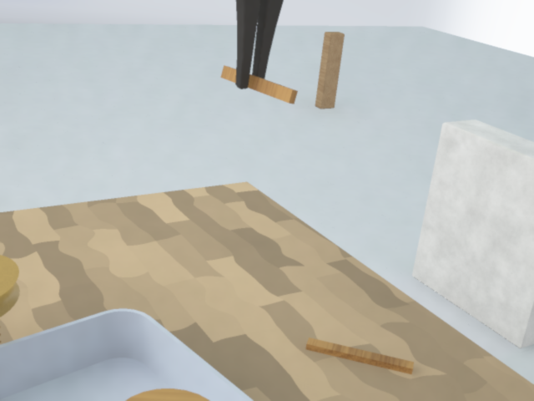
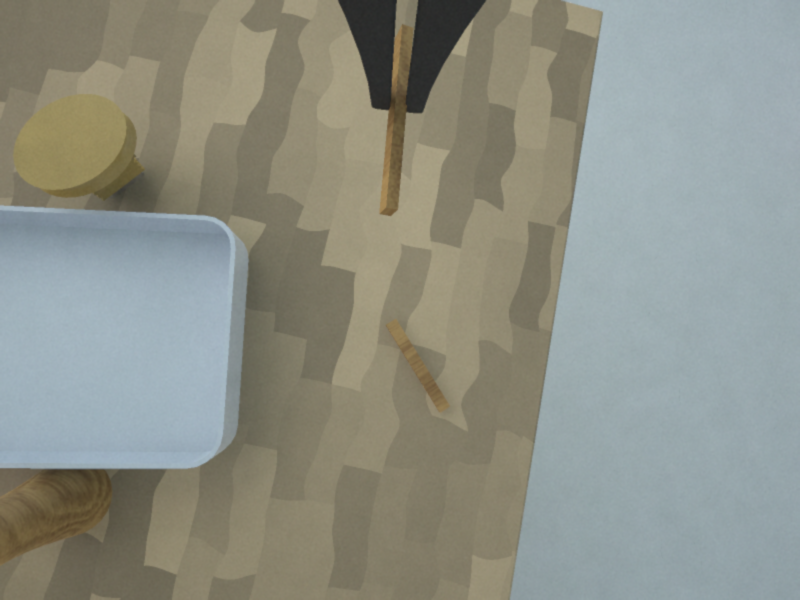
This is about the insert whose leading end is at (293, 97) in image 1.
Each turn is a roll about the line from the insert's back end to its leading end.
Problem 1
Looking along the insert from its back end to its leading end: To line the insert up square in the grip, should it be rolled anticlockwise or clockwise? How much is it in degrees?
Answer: 16.3° clockwise
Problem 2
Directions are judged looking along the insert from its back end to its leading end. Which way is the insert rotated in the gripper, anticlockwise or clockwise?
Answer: Anticlockwise
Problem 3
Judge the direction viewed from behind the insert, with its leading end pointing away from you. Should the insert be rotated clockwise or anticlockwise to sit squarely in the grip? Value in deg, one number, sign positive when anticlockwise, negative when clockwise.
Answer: -16.3
